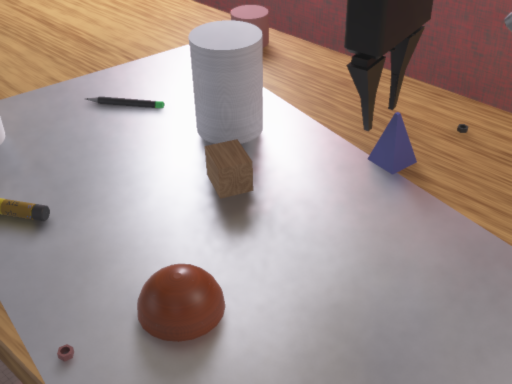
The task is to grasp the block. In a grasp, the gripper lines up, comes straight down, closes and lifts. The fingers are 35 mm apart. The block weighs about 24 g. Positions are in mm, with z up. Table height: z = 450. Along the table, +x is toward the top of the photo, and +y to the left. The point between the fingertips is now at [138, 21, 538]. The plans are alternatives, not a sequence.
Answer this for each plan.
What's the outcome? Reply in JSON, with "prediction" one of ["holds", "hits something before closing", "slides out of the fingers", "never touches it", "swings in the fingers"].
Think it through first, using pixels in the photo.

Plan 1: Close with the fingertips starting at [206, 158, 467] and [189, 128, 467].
Open fingertips: [215, 150] and [247, 160]
Their height above the table: 17 mm
Way in: clear.
The fingers overlap it by 15 mm from their tips.
They meet a corner or a slope.
That's too steep for friction to hold.
Answer: {"prediction": "slides out of the fingers"}

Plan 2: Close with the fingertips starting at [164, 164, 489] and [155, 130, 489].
Open fingertips: [204, 155] and [243, 160]
Their height above the table: 39 mm
Way in: clear.
Between the pads: nothing. They close 7 mm short of it.
Answer: {"prediction": "never touches it"}
